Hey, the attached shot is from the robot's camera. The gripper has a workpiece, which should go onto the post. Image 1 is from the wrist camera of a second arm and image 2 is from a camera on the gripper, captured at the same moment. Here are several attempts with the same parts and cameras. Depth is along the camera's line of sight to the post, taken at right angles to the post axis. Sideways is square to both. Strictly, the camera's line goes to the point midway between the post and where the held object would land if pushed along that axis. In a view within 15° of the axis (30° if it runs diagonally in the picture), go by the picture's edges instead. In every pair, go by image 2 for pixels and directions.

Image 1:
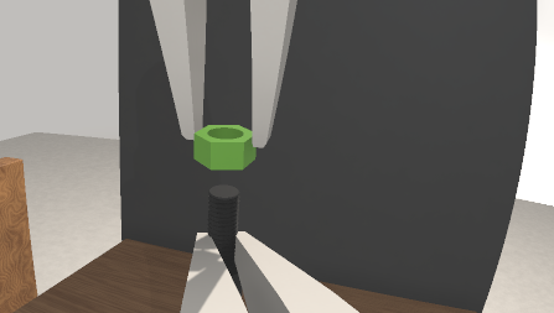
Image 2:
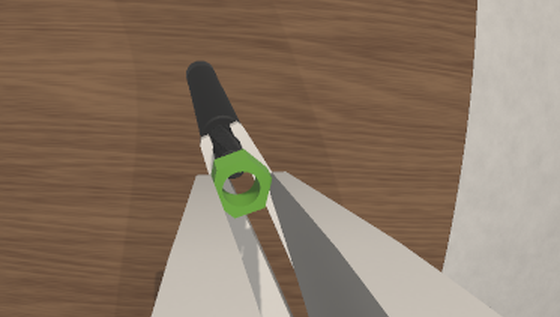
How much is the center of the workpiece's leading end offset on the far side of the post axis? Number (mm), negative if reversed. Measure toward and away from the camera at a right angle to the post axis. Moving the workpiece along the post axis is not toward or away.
0.0
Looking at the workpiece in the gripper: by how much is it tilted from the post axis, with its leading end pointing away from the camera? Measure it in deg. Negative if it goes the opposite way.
0
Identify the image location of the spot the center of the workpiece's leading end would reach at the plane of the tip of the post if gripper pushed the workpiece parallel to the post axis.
(232, 164)

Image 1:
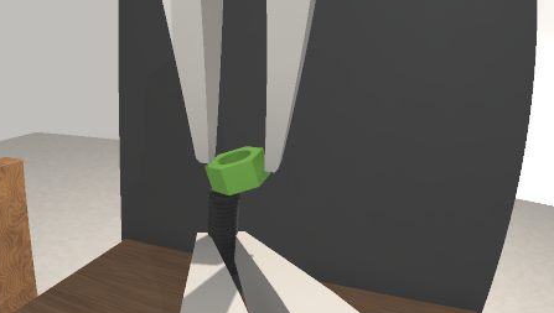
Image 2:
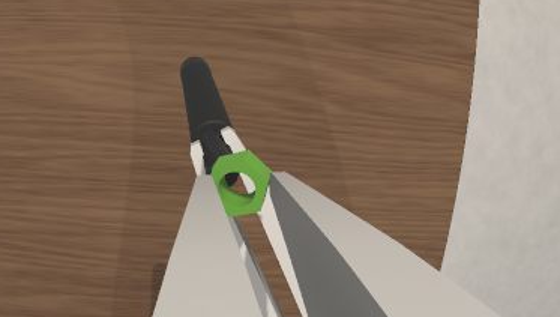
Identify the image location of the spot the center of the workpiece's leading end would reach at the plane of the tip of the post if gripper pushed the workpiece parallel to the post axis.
(240, 172)

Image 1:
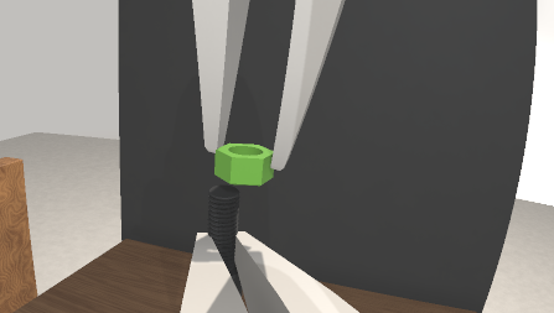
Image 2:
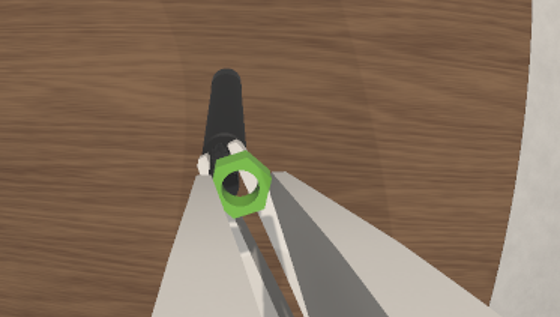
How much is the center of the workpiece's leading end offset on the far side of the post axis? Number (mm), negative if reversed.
-3.5
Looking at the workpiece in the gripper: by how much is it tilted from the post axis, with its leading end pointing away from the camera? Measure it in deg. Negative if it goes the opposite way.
6
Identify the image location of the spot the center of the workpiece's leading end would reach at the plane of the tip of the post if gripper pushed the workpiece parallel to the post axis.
(239, 174)

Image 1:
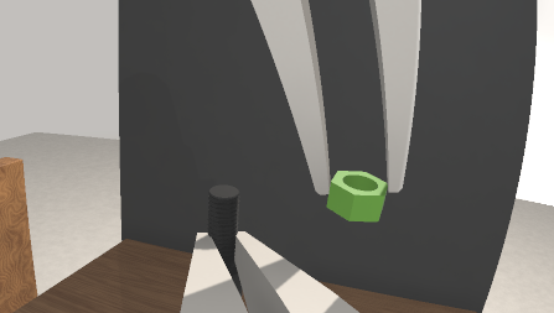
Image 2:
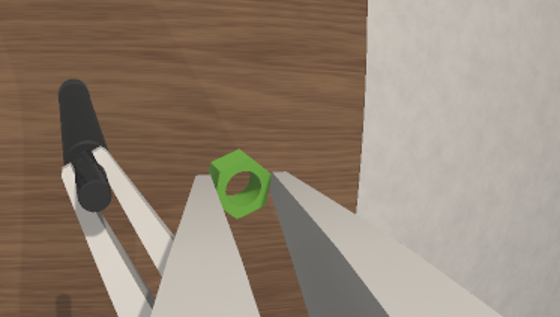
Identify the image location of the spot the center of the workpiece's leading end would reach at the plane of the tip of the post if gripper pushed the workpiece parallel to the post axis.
(232, 177)

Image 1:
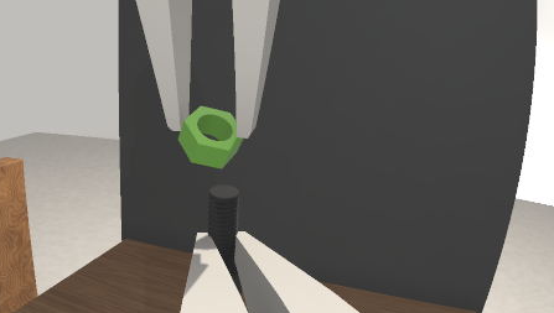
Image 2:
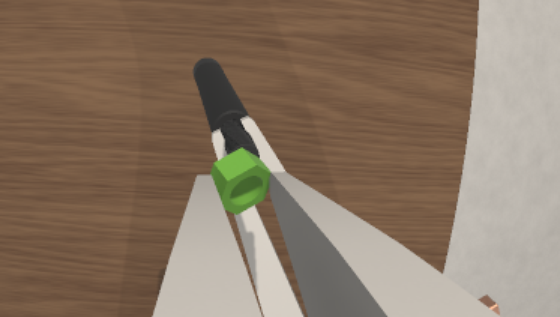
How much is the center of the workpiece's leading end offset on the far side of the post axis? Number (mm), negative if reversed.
-2.4
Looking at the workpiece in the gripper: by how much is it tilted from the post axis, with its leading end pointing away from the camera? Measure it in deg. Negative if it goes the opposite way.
-27
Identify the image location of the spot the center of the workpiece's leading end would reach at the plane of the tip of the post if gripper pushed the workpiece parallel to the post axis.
(226, 156)

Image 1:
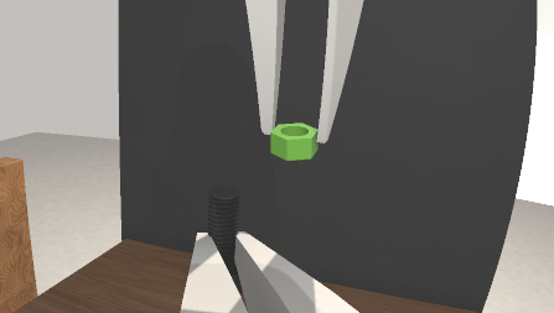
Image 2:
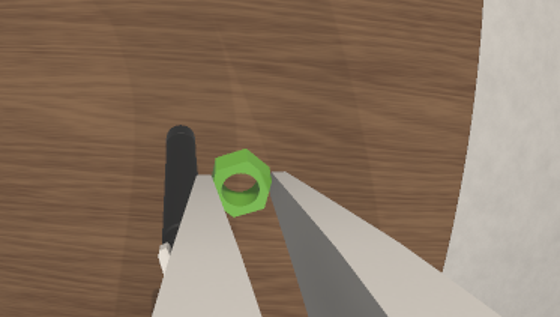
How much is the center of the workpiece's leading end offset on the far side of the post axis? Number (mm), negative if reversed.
-30.3
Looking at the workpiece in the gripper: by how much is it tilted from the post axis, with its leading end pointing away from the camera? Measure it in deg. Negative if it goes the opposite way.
-4
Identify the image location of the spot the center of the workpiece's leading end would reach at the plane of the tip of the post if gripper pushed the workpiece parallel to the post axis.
(238, 174)
